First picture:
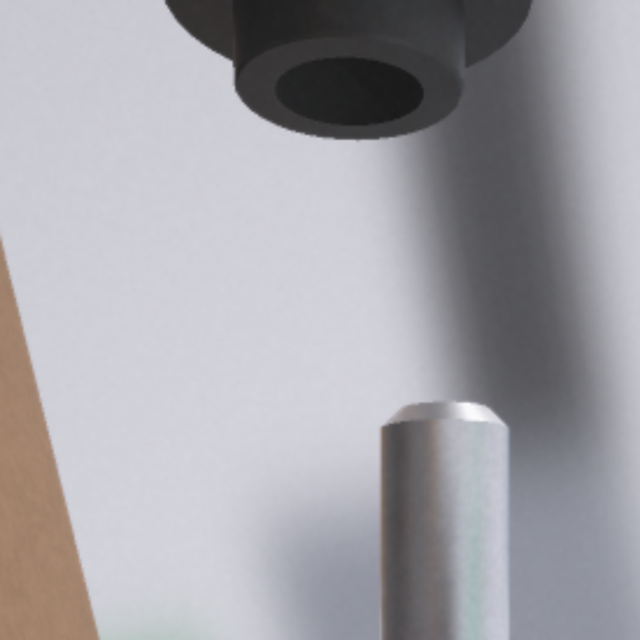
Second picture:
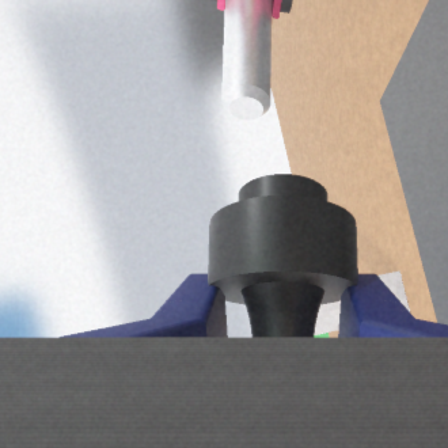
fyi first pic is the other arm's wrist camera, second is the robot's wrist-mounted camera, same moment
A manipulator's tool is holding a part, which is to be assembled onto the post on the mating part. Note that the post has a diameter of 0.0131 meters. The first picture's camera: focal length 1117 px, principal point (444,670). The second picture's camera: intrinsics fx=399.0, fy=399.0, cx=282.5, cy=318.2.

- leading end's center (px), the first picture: (349,93)
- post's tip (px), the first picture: (444,409)
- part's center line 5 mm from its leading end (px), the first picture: (349,38)
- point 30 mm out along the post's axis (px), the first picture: (444,107)
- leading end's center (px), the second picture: (282,196)
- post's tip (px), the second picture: (246,109)
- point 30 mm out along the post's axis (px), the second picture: (243,214)
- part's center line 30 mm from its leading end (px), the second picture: (282,319)
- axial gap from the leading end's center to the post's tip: 28.0 mm
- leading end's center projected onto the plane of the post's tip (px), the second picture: (283,93)
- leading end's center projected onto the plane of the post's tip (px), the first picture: (351,396)

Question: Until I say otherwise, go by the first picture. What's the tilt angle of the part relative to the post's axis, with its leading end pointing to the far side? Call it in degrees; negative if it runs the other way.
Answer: 0

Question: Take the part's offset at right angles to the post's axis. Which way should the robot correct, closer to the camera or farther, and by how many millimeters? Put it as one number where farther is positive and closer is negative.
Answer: +7.1 mm

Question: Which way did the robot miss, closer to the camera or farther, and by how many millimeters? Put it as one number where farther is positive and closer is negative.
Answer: -7.1 mm

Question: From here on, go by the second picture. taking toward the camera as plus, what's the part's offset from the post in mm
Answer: +6.5 mm

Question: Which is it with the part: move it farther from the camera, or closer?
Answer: Move it farther from the camera, 6.5 mm.
